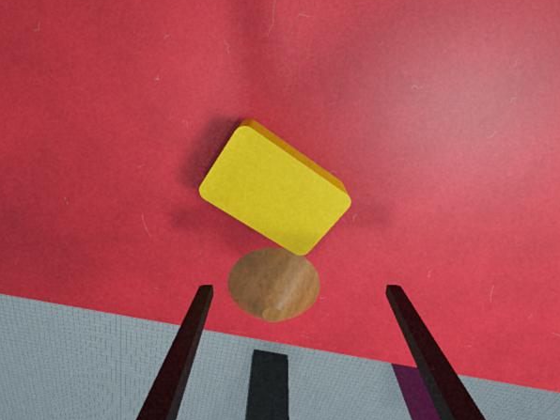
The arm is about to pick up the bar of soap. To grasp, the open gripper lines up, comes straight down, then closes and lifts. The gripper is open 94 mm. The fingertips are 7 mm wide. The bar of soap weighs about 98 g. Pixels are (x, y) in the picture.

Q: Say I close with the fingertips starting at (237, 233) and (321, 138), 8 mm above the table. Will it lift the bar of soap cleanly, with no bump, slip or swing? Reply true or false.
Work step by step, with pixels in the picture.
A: Way in: clear.
The fingers overlap it by 18 mm from their tips.
Width at the pads: 56 mm
Once gripped, the pads press on it head-on.
Weight: about 98 g
Center of mass: (275, 189), 2 mm horizontally from the middle of where it's gripped
The pads can hold that.
Answer: true
